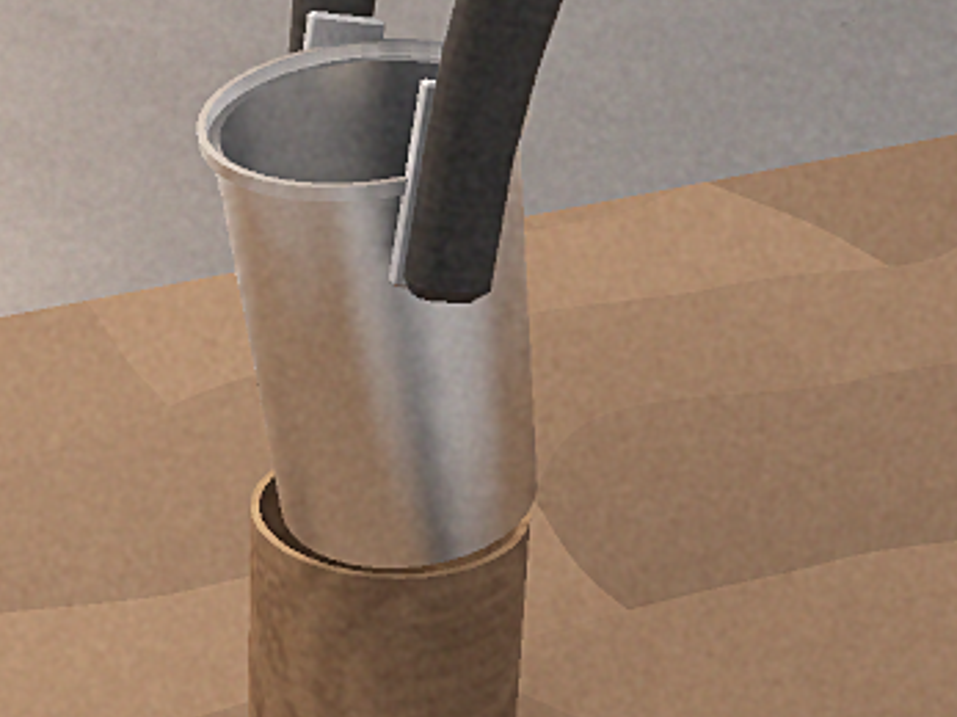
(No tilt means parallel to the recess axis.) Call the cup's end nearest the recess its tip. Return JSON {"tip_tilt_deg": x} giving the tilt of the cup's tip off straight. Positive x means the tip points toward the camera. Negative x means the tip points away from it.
{"tip_tilt_deg": -5}

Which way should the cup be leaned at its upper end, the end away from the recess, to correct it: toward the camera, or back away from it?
Back away from it

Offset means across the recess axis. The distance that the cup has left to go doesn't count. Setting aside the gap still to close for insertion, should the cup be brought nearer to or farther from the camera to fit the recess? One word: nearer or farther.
farther

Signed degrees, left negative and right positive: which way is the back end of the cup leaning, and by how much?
-8°

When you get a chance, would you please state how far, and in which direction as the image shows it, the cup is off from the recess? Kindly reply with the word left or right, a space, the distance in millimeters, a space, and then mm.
right 2.5 mm

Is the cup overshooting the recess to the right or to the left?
right
